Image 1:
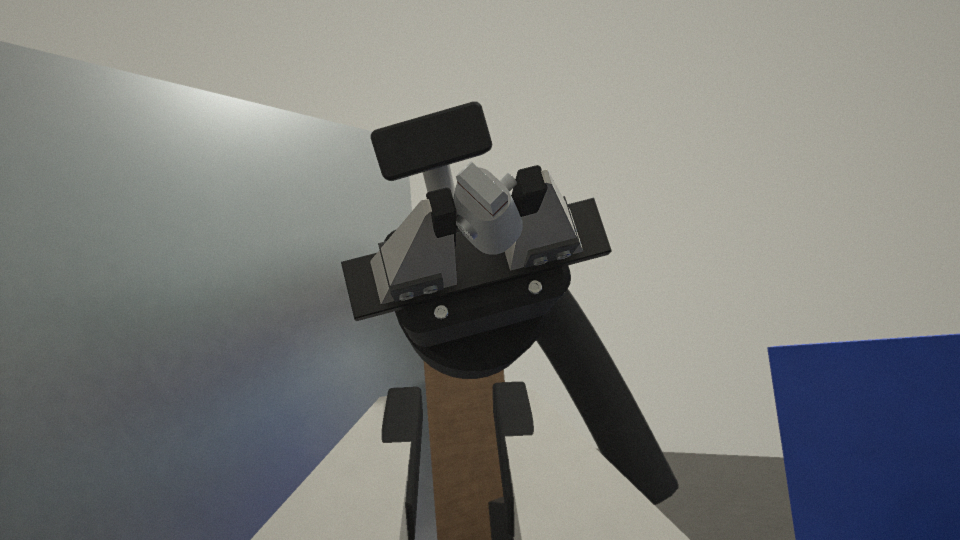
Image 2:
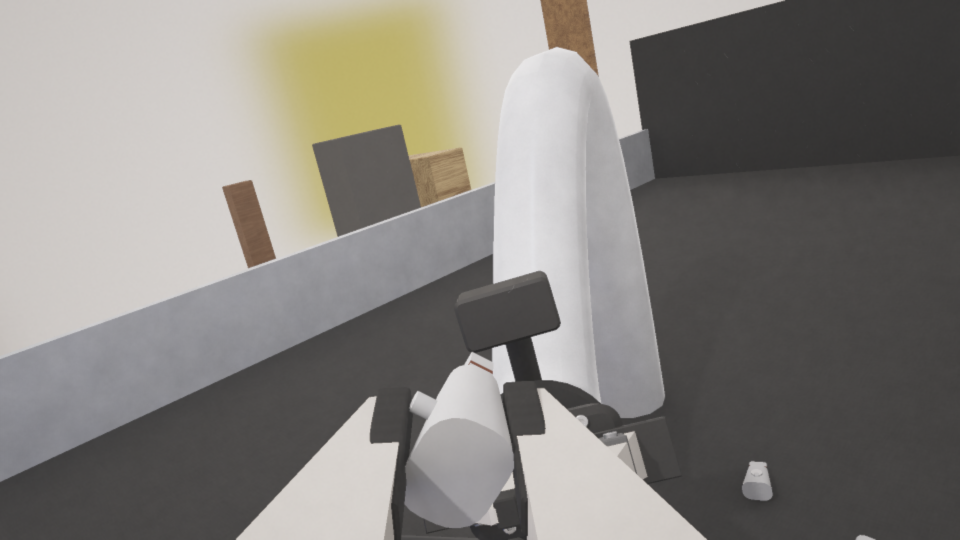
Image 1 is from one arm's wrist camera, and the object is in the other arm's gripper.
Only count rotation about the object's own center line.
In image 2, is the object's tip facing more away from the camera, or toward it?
Away

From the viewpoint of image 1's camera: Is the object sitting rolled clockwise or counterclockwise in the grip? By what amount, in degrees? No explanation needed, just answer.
Counterclockwise, 30°
